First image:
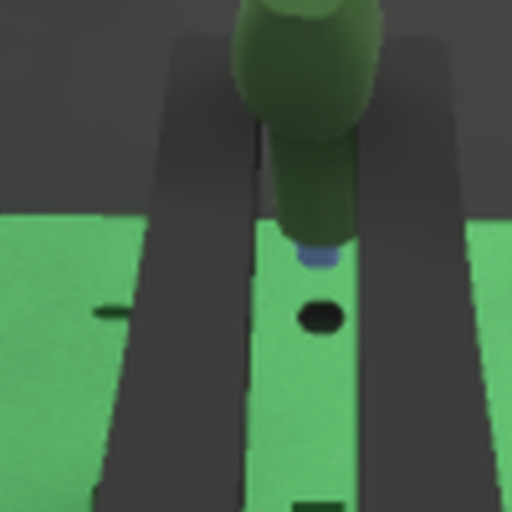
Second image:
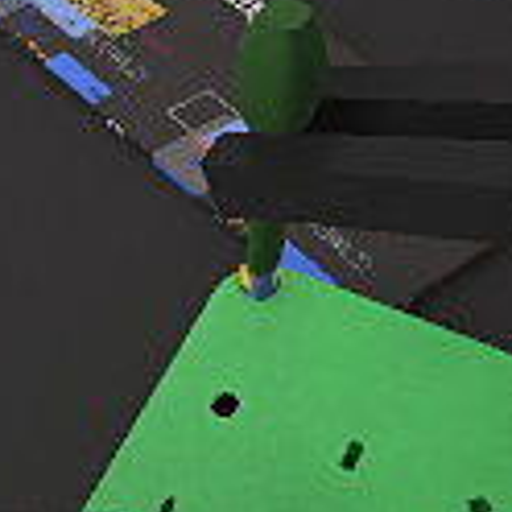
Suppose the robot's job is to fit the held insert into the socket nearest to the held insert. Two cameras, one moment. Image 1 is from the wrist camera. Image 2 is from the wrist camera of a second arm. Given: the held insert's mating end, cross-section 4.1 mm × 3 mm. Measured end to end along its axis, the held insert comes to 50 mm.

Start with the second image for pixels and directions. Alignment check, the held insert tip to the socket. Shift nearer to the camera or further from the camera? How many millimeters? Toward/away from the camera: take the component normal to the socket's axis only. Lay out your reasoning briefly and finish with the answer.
The second image: tip at [261, 291], socket at [225, 405]
The first image: tip at [318, 254], socket at [321, 317]
Let g be the gap along the axis, d the offset away from the second image's camera, and s the offset to the right in the second image
s ≈ 2.6 mm
In the second image it looks 16.2 mm out along the axis: 0.63 g + 0.78 d - 0.01 s = 16.2
In the first image it looks -0.3 mm across the axis (right is positive): 0.96 d + 0.28 s = -0.3
Solving: g = 27.1 mm, d = -1.1 mm
Final answer: 1.1 mm further

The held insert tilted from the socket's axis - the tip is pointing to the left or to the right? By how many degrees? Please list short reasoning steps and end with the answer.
Tip at [261, 291]
30 mm back along its center line: [275, 133]
If it were straight, that would be at [286, 132]
The difference has a component of 10.5 px to the left
At about 7.98 px/mm, that's 10.5 / 7.98 = 1.3 mm
Its back end leans asin(1.3 / 30) = 2° that way, so its tip points to the right
Final answer: 2° right
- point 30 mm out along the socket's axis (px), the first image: [322, 214]
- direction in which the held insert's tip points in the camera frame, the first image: [-0.01, 0.46, 0.89]
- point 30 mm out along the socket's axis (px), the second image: [245, 269]
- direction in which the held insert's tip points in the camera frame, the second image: [0.00, 0.56, 0.83]
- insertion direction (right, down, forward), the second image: [-0.04, 0.57, 0.82]
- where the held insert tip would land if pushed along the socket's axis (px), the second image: [241, 413]
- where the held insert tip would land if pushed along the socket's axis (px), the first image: [318, 342]

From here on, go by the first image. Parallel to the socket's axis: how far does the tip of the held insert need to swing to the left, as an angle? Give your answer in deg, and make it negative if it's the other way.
1
